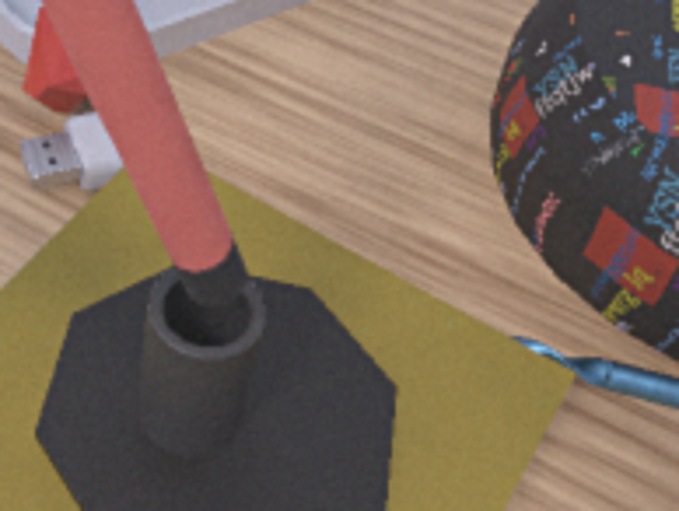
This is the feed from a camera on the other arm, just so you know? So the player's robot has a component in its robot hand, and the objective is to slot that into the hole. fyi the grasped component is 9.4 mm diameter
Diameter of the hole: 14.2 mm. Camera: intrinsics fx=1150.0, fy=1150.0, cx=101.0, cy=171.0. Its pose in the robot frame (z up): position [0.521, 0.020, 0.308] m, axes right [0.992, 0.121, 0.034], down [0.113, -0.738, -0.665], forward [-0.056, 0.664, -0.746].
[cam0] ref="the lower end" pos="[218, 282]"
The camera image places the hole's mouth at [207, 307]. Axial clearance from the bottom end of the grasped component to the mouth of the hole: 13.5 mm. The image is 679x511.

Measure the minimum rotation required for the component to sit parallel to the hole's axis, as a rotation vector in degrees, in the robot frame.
[-5, 20, 0]
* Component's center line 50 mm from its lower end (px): [112, 53]
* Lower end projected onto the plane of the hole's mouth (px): [208, 334]
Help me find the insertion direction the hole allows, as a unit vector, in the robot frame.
[0.00, 0.00, -1.00]
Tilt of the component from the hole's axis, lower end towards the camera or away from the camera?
Away
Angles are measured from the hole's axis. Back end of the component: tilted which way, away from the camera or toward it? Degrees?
Toward the camera, 7°
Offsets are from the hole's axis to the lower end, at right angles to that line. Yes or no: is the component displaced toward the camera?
Yes
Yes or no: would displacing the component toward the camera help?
No
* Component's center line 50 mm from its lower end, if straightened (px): [266, 24]
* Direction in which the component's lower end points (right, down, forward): [0.32, 0.60, 0.73]
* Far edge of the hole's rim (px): [213, 272]
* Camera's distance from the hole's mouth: 18.5 cm
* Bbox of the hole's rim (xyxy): [162, 271, 251, 344]
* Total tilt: 21°
